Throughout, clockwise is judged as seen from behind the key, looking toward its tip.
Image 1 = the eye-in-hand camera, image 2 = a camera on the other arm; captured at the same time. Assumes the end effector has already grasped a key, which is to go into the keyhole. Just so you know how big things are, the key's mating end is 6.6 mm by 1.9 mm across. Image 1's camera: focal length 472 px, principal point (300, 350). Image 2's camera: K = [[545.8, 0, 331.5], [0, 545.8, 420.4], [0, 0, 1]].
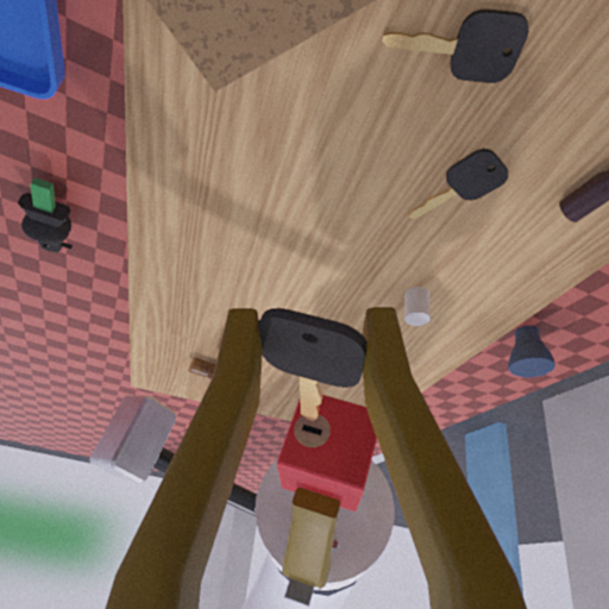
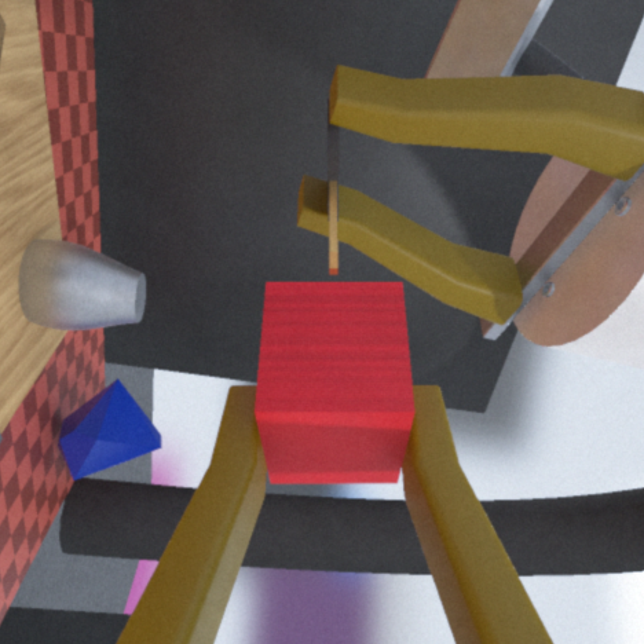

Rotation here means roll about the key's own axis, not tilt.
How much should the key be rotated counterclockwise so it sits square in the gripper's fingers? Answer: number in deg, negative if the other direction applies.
+18

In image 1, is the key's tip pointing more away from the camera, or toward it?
away

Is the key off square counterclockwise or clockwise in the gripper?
clockwise
